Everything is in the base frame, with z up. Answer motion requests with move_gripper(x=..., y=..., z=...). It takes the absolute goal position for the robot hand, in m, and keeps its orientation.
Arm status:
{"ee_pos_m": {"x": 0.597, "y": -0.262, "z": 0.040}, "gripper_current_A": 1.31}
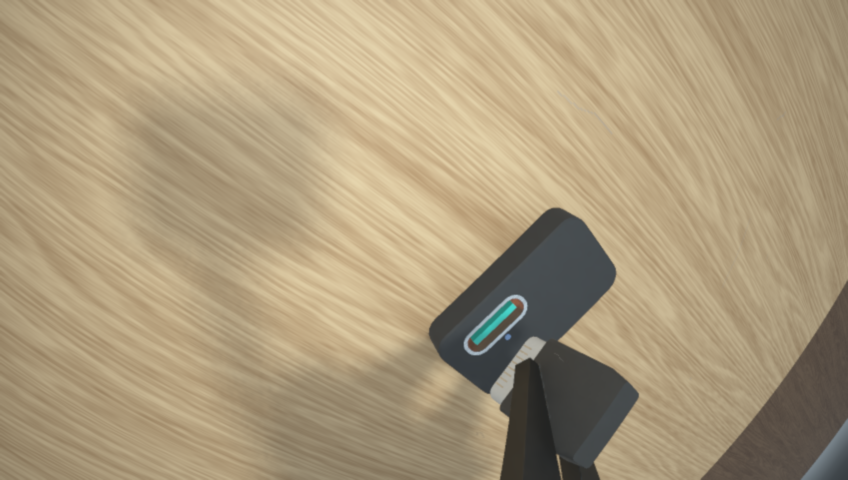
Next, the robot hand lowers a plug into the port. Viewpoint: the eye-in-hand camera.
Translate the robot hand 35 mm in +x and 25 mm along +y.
move_gripper(x=0.632, y=-0.237, z=0.040)
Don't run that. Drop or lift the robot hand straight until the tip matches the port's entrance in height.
move_gripper(x=0.597, y=-0.262, z=0.021)
